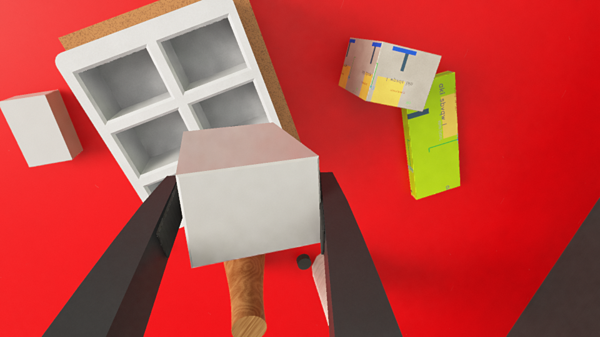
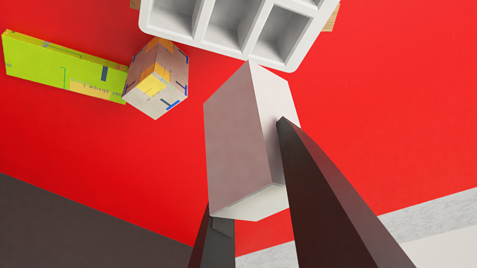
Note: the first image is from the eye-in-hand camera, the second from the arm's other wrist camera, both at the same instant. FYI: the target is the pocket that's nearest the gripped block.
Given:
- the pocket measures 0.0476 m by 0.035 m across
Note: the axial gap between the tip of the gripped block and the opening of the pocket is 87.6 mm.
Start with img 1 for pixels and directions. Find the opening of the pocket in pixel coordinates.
(232,115)

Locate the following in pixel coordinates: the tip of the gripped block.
(233,156)

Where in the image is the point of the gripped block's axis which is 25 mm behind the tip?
(238,170)

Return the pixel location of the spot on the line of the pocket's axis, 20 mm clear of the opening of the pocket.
(232,122)

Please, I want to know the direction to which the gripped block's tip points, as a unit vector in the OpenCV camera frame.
[-0.28, -0.27, 0.92]

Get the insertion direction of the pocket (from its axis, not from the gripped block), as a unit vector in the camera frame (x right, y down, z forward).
[-0.19, -0.38, 0.91]

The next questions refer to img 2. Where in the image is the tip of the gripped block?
(244,91)

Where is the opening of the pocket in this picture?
(231,22)

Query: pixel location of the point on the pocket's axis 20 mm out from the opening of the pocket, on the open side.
(233,34)

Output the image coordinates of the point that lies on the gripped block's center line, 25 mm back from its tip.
(249,125)

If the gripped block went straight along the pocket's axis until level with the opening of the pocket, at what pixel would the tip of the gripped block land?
(232,22)

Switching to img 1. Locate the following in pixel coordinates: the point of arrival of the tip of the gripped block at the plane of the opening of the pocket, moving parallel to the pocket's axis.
(231,114)

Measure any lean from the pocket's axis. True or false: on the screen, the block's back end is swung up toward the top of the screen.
True

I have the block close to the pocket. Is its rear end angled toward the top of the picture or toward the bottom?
Top

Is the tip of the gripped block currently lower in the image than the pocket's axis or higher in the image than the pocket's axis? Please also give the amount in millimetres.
0.7 mm higher

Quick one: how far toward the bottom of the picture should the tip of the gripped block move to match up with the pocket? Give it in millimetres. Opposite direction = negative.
0.7

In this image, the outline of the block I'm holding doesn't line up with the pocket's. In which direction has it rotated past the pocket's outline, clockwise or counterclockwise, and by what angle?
Clockwise, 17°.

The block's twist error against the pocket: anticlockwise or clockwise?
The twist error is clockwise.

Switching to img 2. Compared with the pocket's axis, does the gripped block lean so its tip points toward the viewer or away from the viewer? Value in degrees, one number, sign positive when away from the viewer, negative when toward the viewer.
-8

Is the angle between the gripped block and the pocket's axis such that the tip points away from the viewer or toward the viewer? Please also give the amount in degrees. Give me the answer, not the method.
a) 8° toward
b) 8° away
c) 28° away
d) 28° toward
a

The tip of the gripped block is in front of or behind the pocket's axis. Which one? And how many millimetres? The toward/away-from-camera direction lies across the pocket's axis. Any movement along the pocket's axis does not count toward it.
0.3 mm behind

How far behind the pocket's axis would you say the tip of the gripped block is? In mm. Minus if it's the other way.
0.3
